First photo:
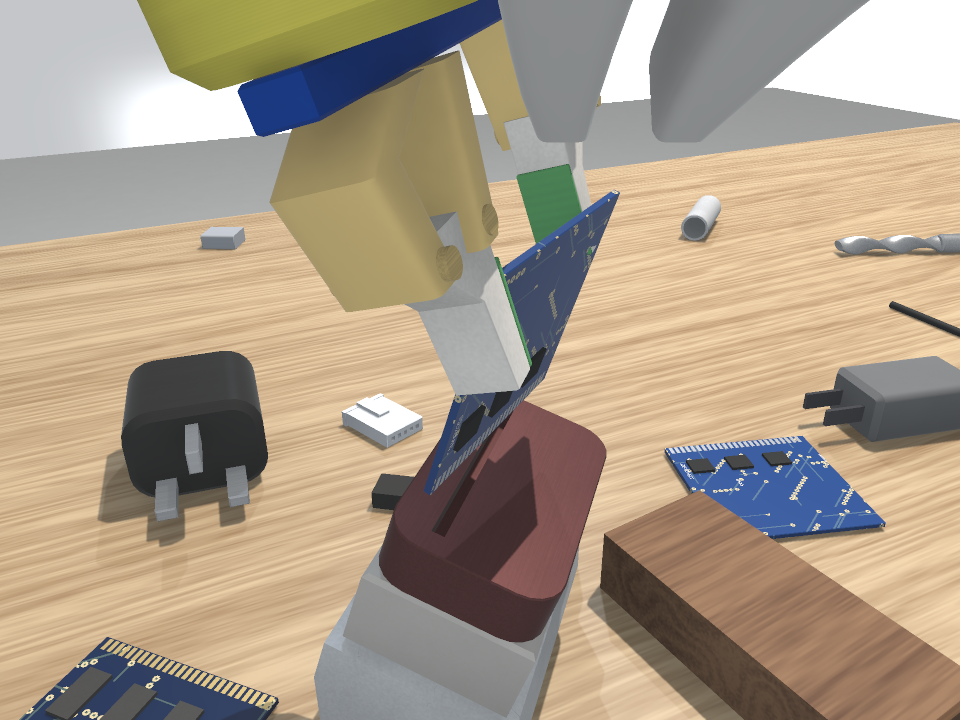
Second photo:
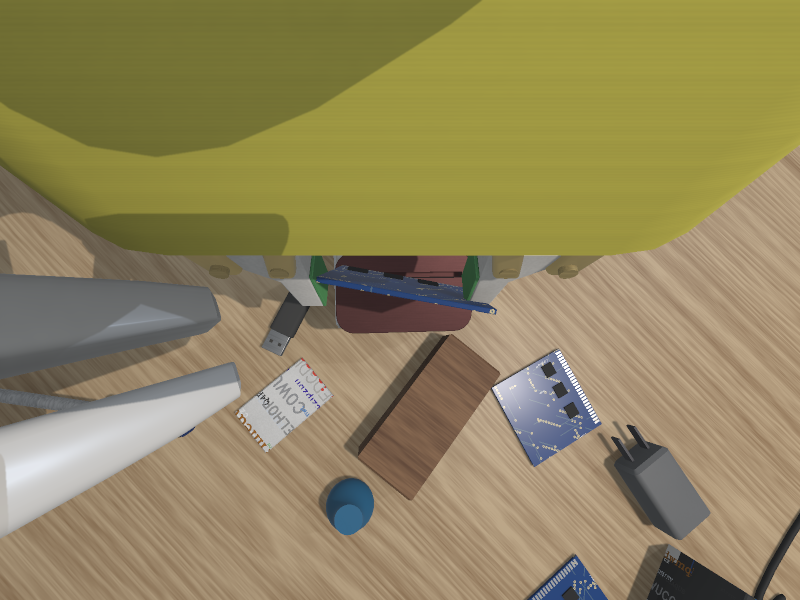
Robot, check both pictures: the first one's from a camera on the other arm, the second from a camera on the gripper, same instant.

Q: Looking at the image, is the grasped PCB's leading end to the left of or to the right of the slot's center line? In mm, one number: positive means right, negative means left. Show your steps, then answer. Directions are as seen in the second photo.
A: Leading end at (402, 277), slot at (405, 275)
Gap along the axis ≈ 11.8 mm
Pushed straight in, it lands at (399, 275)
Its miss has a component of 5.7 px left
Scale that way ≈ 2.12 px/mm
Offset = 5.7 / 2.12 = 2.7 mm
Answer: -2.7
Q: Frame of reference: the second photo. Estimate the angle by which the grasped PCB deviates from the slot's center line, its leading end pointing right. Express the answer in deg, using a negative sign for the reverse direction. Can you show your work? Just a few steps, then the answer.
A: Leading end at (402, 277)
50 mm back along its center line: (407, 295)
If it were straight, that would be at (421, 295)
The difference has a component of 13.7 px left
At about 3.39 px/mm, that's 13.7 / 3.39 = 4.0 mm
Its back end leans asin(4.0 / 50) = 5° that way, so its leading end points right
Answer: 5
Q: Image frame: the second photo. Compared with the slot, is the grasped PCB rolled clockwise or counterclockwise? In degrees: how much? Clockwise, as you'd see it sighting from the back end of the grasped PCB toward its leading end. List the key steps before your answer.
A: Across its leading end, its midline runs from (344, 267) to (460, 288)
Matched to the slot, that would run from (343, 278) to (461, 277)
So it's rolled about 11° clockwise
Answer: Clockwise, 11°
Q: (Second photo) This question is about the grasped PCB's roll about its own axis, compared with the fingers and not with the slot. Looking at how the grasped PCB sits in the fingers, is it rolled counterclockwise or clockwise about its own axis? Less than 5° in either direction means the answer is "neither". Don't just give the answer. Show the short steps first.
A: Across its leading end, its midline runs from (344, 267) to (460, 288)
Square in the fingers, that would run from (343, 278) to (461, 277)
So it's rolled about 11° clockwise
Answer: Clockwise
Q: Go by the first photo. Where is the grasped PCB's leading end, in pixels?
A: (490, 429)
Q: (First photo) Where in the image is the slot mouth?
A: (478, 461)
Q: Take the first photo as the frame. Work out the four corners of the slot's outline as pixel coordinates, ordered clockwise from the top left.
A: (504, 403), (515, 408), (444, 537), (431, 530)
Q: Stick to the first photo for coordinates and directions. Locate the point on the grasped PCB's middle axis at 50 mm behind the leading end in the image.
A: (563, 234)
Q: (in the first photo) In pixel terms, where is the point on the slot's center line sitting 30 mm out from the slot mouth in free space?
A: (518, 357)
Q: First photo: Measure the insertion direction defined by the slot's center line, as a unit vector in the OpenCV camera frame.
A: [-0.28, 0.81, 0.52]
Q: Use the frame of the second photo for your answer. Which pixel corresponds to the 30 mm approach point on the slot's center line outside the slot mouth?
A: (414, 282)
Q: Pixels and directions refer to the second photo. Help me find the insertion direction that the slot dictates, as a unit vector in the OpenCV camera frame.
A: [-0.10, -0.16, 0.98]
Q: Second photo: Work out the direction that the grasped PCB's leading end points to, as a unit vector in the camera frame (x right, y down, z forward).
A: [-0.02, -0.16, 0.99]
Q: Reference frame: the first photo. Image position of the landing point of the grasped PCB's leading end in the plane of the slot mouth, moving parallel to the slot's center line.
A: (475, 468)
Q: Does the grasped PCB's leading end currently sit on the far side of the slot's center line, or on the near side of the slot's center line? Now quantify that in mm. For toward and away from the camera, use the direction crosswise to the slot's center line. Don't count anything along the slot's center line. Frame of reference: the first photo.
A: Near side, 2.7 mm
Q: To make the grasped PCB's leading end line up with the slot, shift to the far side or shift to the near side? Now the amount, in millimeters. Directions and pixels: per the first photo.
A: Far side, 2.7 mm
